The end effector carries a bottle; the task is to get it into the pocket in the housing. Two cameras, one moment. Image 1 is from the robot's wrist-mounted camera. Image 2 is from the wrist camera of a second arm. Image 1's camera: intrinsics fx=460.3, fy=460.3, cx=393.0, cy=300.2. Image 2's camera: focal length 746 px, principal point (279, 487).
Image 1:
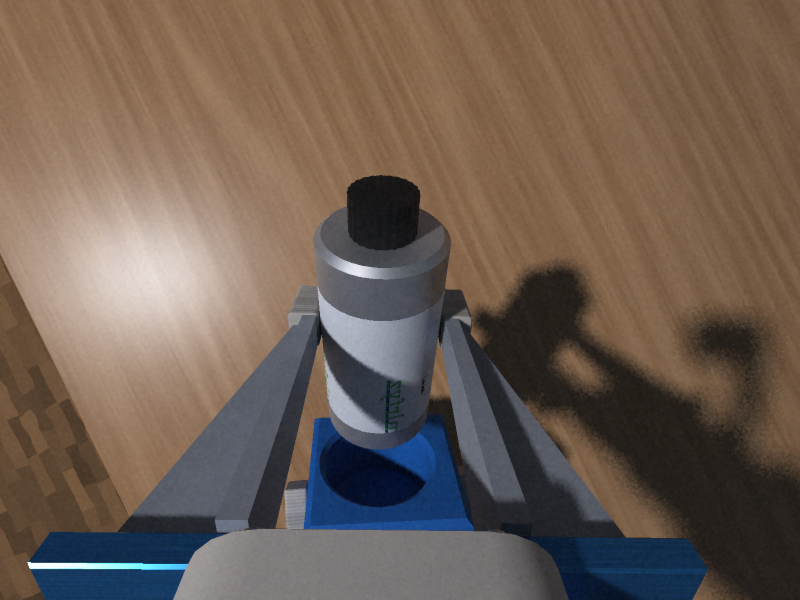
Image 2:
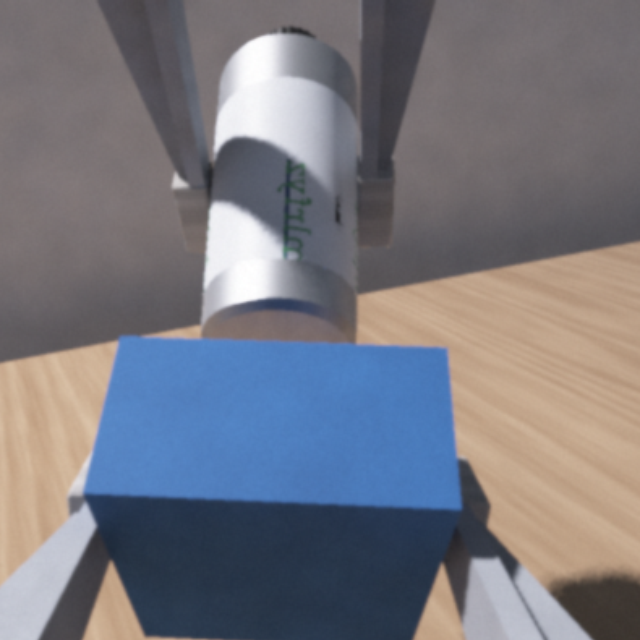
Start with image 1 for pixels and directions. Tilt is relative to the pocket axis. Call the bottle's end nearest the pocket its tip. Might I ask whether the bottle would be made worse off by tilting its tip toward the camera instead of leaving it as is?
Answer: No

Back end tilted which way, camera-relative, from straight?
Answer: Toward the camera.

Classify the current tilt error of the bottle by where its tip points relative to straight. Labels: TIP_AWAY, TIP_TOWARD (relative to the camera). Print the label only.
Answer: TIP_AWAY
